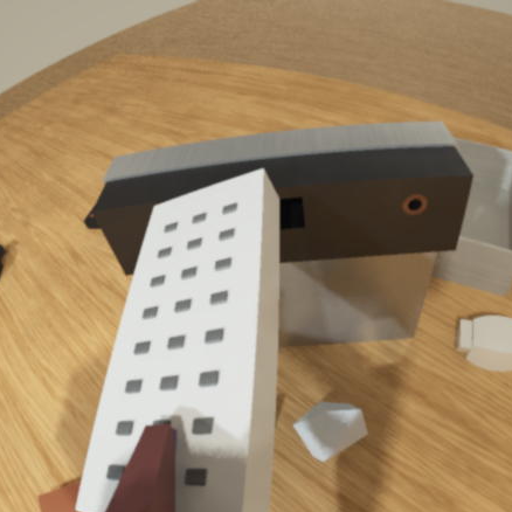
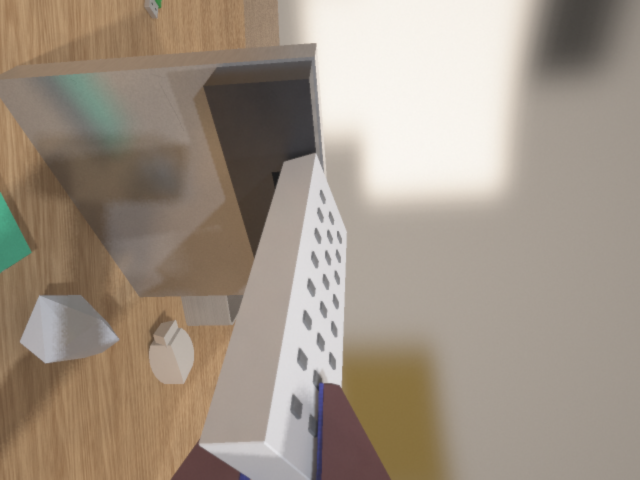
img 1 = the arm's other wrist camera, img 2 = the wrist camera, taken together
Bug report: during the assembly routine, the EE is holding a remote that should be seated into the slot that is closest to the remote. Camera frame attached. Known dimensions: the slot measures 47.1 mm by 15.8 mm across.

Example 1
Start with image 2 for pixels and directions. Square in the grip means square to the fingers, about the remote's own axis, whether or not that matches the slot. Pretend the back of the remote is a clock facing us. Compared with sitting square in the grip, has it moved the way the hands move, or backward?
It has moved backward, 15°.
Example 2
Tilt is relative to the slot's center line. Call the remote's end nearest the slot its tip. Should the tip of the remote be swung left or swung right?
It should be swung left.
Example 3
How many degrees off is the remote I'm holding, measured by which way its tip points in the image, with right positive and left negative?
3°
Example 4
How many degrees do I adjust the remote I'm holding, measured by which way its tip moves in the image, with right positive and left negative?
-3°
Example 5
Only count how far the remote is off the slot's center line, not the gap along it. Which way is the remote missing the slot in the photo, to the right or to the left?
It's missing it to the right.
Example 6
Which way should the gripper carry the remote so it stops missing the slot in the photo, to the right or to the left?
It should carry it to the left.
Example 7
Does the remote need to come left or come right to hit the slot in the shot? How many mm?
Left, 10 mm
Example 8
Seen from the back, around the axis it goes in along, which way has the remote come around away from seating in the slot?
Counterclockwise
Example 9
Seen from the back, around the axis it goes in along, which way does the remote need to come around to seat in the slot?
Clockwise
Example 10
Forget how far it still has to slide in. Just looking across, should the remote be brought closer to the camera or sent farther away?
farther away
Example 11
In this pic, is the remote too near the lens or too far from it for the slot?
Too near
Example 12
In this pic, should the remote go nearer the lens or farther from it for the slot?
Farther
